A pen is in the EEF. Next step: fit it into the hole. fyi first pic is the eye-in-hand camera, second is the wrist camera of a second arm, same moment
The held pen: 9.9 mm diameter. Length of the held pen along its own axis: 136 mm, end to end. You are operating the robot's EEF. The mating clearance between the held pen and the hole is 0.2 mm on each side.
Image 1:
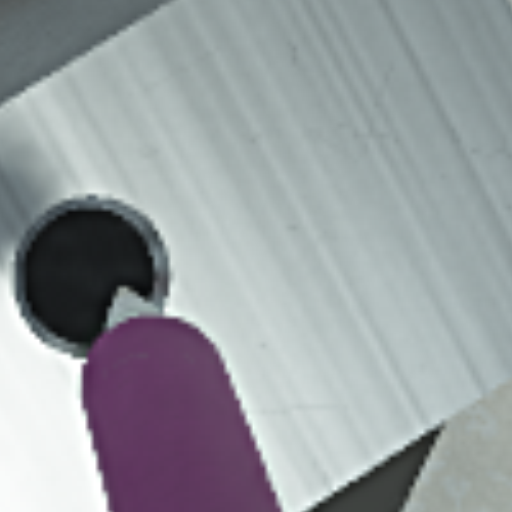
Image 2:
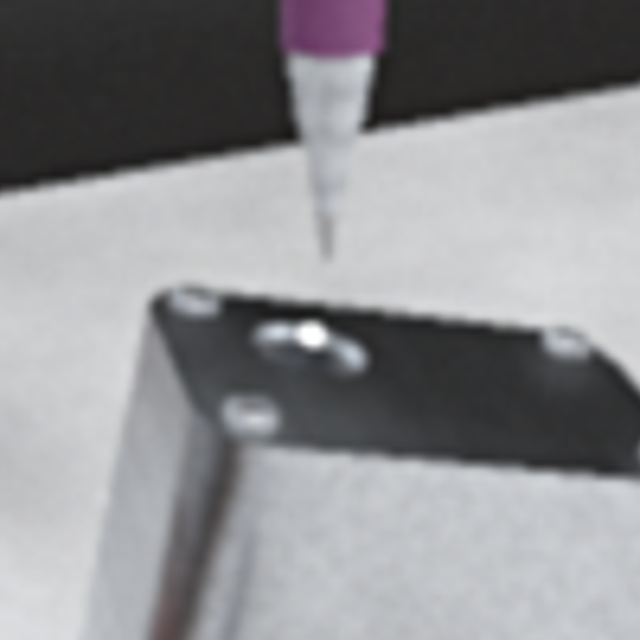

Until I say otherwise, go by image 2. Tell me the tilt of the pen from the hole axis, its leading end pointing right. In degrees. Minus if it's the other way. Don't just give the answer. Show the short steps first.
Leading end at [327, 259]
20 mm back along its center line: [330, 76]
If it were straight, that would be at [371, 74]
The difference has a component of 38.9 px left
At about 10.07 px/mm, that's 38.9 / 10.07 = 3.9 mm
Its rear end leans asin(3.9 / 20) = 11° that way, so its leading end points right
Answer: 11

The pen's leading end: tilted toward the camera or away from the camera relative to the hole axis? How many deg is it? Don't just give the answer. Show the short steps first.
If it were straight, the pen would be seen about 71° from end-on
It's seen about 65° from end-on
Its rear end leans 71 - 65 = 6° toward the camera, so its leading end points away from the camera
Answer: 6 degrees away
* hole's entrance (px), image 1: [92, 277]
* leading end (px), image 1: [123, 293]
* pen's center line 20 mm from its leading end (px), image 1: [148, 372]
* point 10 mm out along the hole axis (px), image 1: [125, 292]
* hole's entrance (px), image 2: [308, 349]
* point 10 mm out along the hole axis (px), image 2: [329, 262]
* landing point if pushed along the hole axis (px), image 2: [306, 349]
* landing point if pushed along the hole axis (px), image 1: [89, 278]

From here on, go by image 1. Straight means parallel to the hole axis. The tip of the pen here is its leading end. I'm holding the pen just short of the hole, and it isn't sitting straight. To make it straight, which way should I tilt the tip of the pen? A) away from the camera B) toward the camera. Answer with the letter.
B

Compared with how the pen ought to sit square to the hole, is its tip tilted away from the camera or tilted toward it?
Away from the camera

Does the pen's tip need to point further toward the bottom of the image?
Yes

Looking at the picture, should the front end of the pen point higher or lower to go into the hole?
lower
